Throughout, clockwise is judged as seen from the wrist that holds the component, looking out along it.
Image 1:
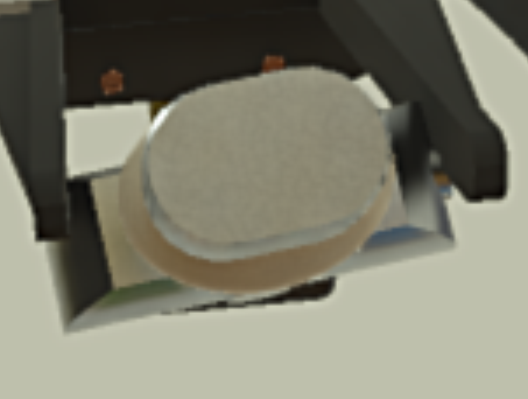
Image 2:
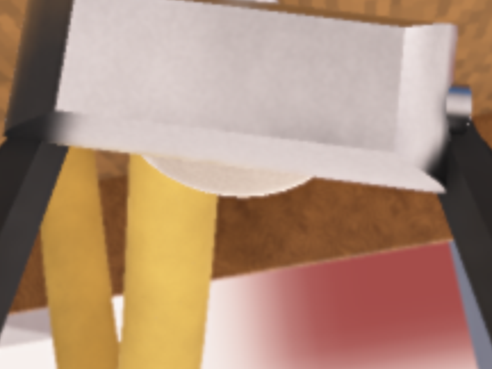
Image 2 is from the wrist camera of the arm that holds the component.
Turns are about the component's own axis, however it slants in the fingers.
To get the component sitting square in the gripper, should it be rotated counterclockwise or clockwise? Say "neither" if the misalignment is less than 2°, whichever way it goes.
counterclockwise
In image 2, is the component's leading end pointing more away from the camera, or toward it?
away
